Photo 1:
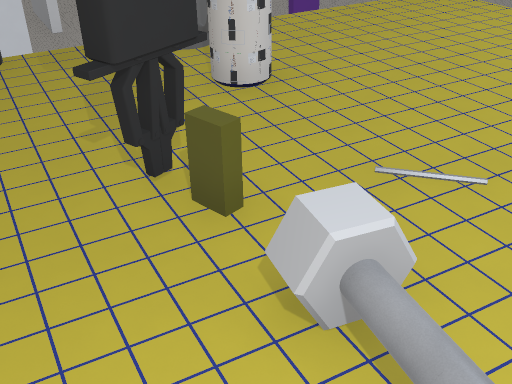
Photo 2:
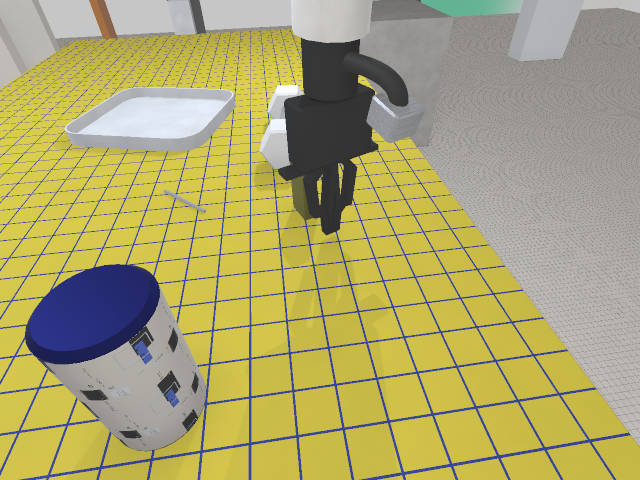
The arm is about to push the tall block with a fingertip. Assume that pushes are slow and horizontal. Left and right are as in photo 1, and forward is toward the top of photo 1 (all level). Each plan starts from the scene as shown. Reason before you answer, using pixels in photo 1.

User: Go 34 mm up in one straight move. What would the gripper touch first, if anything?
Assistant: Path of the gripper's tip: (159, 170) to (154, 129)
Height above the table: 8 mm to 42 mm
Nothing is in the way.
Answer: Nothing

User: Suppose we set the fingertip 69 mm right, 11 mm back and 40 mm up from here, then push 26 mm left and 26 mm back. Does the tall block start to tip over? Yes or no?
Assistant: Center of mass: (214, 161)
Path: (249, 127) to (210, 143)
The push is 48 mm up, and the edge of the base is 9 mm past the center of mass.
Tipping takes table friction over about 0.2, and most tables have more.
Answer: Yes
